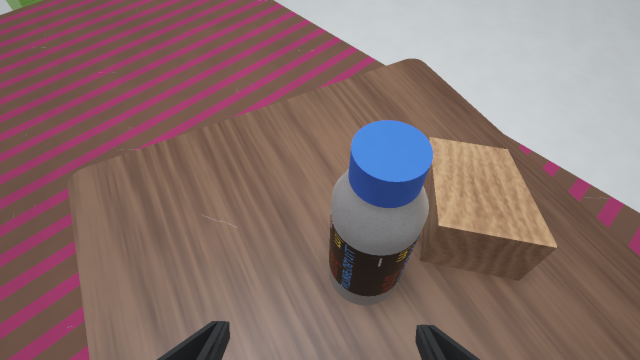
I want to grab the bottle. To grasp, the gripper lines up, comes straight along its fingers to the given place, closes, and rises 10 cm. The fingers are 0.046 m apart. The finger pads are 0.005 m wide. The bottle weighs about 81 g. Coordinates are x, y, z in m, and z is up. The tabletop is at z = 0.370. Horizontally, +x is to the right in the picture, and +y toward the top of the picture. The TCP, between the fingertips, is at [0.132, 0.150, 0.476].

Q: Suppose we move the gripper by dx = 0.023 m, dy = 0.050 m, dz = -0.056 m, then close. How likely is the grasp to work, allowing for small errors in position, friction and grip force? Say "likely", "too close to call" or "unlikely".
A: too close to call
